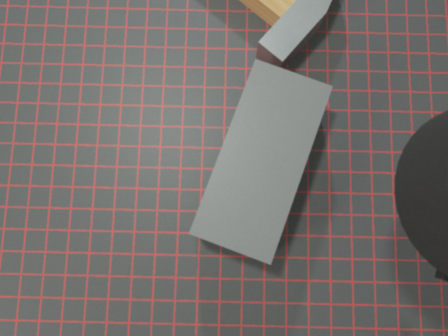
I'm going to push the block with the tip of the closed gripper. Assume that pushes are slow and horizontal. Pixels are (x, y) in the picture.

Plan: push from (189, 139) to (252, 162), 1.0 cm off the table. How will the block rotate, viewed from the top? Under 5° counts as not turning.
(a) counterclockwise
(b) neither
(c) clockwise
b
